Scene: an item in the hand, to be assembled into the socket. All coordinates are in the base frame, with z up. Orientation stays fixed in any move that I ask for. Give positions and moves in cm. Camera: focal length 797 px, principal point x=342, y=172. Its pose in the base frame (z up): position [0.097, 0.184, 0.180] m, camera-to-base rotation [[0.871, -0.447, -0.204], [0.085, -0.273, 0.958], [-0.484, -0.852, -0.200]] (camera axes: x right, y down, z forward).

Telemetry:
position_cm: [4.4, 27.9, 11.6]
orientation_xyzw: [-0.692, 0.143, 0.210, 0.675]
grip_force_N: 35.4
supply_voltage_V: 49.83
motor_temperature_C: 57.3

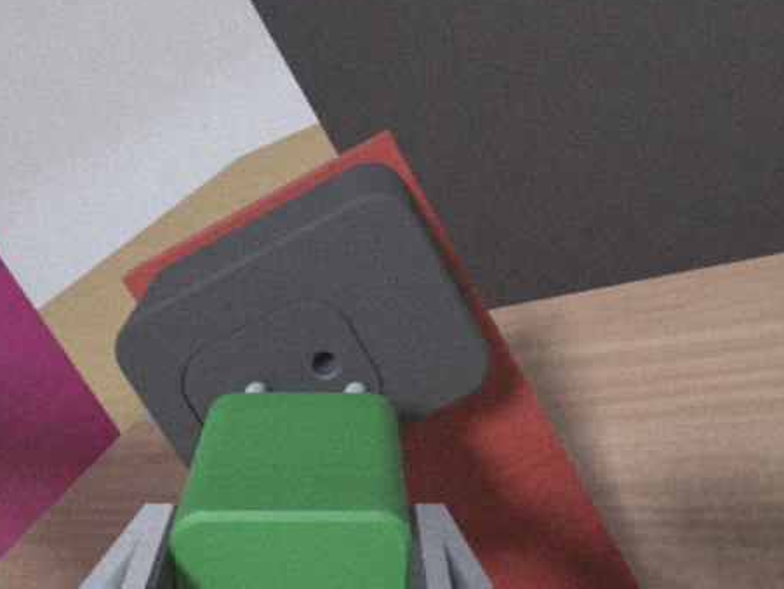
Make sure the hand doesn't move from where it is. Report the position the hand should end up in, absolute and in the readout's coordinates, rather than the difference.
[4.4, 27.9, 11.6]
